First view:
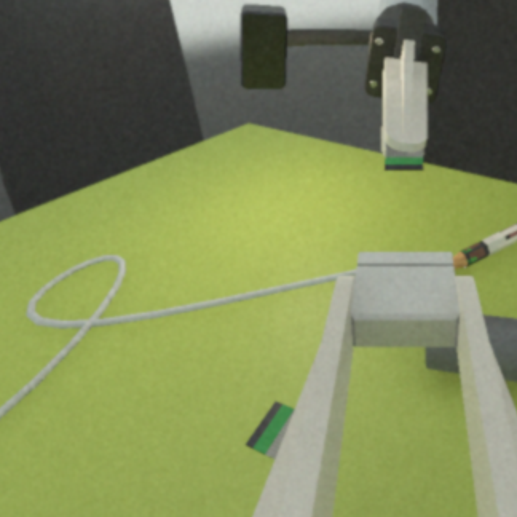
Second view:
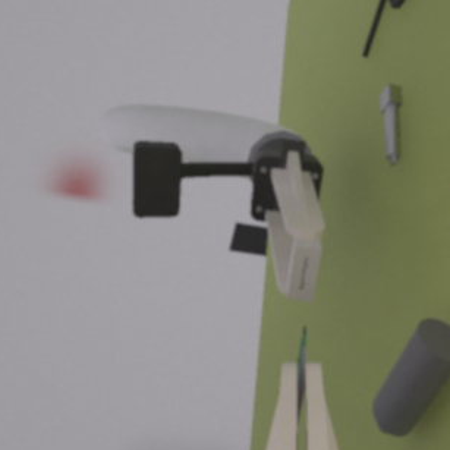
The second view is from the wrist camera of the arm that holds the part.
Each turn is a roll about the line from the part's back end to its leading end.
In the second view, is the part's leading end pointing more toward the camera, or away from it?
Away
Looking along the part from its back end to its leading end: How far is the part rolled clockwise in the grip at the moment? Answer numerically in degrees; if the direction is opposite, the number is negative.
9
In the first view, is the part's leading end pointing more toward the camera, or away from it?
Toward
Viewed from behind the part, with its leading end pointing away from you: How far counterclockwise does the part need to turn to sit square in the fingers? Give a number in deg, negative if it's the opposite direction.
9
